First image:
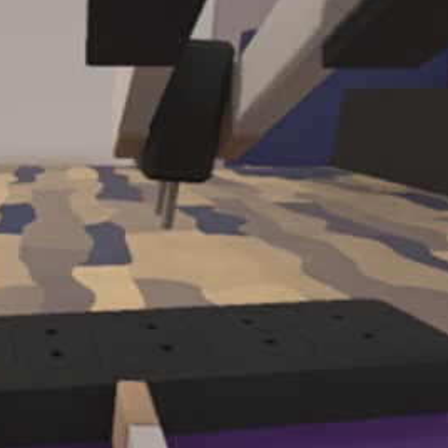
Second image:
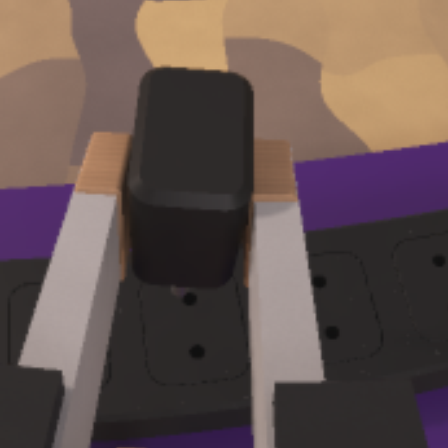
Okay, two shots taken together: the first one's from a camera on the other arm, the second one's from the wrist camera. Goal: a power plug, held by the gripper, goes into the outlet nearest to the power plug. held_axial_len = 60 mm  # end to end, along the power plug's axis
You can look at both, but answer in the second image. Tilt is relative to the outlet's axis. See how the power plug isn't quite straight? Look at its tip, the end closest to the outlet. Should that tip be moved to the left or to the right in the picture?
Right
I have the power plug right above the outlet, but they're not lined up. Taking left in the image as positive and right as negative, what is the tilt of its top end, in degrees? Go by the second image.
-3°
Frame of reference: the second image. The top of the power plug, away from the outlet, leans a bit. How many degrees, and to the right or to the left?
3° to the right
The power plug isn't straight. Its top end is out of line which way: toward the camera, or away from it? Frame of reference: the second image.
toward
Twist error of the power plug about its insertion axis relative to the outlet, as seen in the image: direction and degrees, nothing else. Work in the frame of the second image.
clockwise 10°
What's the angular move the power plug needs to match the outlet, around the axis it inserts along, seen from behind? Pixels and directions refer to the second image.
10 degrees counterclockwise
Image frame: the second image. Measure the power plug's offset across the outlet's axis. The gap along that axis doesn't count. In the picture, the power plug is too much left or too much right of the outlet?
Too much left
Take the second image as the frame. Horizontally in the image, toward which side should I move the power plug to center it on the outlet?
The right.
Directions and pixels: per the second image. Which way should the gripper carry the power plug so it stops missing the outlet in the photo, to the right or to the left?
It should carry it to the right.
